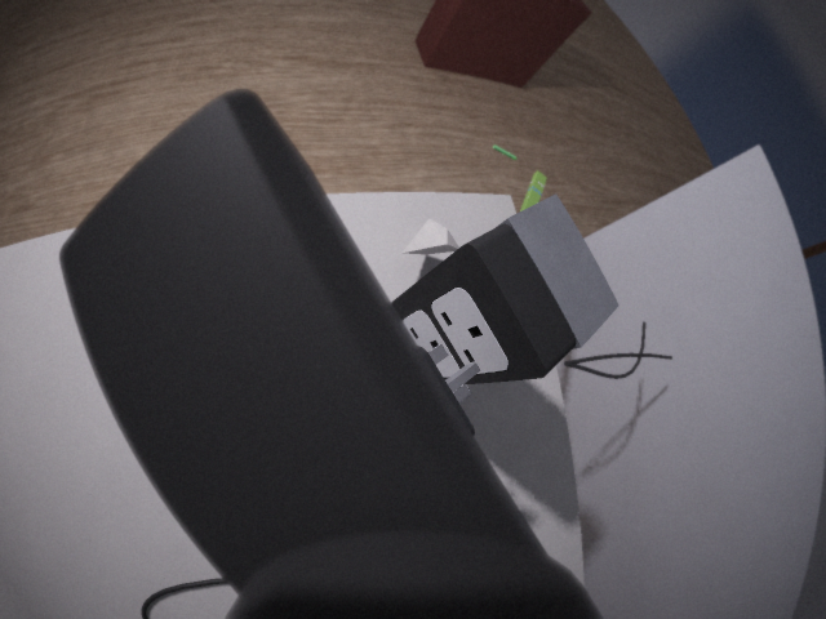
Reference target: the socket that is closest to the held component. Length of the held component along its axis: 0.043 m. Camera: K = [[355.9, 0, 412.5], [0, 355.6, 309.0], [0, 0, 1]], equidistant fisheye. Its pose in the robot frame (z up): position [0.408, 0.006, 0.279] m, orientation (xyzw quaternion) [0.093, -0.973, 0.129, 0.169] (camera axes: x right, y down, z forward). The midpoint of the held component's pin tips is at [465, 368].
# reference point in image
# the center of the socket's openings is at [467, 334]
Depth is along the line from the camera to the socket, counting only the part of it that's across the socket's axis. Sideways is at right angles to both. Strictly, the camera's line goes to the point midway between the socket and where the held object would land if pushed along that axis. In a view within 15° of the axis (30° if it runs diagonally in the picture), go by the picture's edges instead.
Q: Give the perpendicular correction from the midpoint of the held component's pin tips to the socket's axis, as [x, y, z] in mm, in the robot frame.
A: [7.4, -8.1, -7.1]

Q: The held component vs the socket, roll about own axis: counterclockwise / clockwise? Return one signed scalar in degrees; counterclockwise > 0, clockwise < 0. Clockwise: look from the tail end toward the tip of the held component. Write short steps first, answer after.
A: Across its tip, its midline runs from [449, 341] to [481, 393]
Matched to the socket, that would run from [449, 341] to [481, 393]
So it's rolled about 0°
=> 0

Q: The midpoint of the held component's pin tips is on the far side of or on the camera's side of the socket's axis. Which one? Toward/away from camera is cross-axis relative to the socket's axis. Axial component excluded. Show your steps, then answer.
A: Tip at [465, 368], socket at [467, 334]
Gap along the axis ≈ 13.5 mm
Pushed straight in, it lands at [486, 352]
Its miss has a component of 5.1 px towards the camera
Scale that way ≈ 1.06 px/mm
Offset = 5.1 / 1.06 = 4.8 mm
=> Camera's side

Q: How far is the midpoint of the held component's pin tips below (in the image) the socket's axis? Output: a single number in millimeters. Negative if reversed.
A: 12.1

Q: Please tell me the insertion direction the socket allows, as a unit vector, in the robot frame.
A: [-0.74, -0.67, 0.00]

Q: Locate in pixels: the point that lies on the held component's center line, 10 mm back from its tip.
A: [449, 380]

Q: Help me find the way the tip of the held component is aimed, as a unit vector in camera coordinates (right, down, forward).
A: [0.78, -0.47, 0.42]

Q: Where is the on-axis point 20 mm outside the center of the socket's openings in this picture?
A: [435, 356]

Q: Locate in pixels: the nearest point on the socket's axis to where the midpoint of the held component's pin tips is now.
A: [446, 349]

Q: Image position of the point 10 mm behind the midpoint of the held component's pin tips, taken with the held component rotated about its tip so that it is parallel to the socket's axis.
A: [449, 380]
